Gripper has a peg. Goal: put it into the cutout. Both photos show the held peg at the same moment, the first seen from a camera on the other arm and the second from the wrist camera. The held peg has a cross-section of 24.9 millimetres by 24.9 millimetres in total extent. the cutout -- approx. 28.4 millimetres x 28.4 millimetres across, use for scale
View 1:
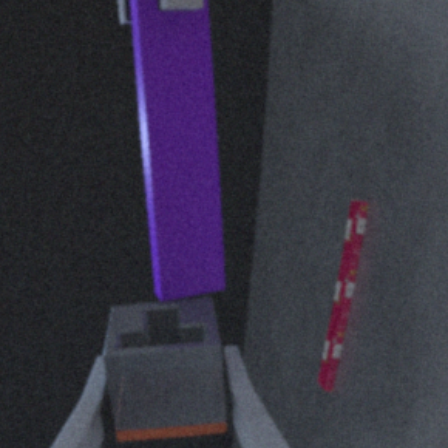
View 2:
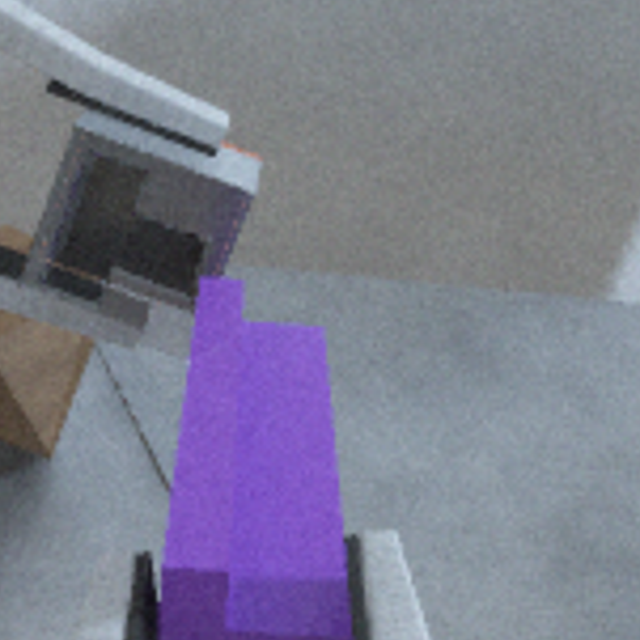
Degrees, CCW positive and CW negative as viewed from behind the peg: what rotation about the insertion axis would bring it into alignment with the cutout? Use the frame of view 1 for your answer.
-16.6°
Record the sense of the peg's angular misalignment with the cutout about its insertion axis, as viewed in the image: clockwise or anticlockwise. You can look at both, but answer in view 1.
anticlockwise
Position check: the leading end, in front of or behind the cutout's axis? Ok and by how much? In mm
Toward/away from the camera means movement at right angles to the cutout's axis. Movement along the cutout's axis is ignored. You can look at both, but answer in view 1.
30.0 mm behind
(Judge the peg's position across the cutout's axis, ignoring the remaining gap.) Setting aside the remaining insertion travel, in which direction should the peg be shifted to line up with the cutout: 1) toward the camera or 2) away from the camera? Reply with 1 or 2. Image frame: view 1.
1
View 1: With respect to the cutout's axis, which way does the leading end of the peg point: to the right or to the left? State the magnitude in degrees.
0.8 deg left
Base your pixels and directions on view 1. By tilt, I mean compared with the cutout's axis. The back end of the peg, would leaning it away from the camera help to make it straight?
No
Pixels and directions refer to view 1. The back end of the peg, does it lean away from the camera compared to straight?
Yes
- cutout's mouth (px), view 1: [161, 324]
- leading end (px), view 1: [183, 284]
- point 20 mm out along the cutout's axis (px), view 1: [155, 270]
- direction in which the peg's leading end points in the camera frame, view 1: [0.07, 0.94, 0.33]
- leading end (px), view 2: [259, 340]
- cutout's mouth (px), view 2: [132, 245]
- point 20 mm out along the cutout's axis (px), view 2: [119, 274]
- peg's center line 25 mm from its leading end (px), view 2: [258, 387]
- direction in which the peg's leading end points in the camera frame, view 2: [-0.06, -0.36, 0.93]
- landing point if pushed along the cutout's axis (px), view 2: [259, 339]
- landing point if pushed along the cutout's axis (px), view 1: [183, 287]
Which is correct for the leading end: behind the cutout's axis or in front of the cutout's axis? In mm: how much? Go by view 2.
12.2 mm behind
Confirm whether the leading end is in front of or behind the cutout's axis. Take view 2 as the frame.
behind
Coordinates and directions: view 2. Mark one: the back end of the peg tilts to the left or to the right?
right
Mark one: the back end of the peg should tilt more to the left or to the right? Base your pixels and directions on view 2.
left
